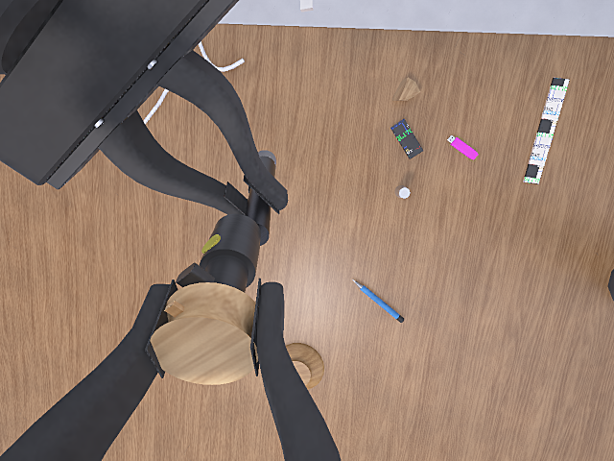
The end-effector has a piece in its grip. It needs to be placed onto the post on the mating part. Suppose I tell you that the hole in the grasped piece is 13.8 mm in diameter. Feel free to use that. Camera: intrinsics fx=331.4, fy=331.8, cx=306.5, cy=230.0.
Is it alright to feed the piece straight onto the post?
No. Move the piece 8 mm to the right. Then slide it straight on.

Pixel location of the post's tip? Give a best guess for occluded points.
[255, 235]

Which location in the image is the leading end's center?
[237, 233]

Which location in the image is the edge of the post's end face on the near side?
[257, 223]

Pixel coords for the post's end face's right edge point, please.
[269, 237]

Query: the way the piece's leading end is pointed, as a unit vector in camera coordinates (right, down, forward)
[-0.02, -0.55, 0.83]

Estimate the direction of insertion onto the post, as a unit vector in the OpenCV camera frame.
[-0.06, -0.54, 0.84]

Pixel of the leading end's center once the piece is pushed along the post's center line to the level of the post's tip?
[238, 232]
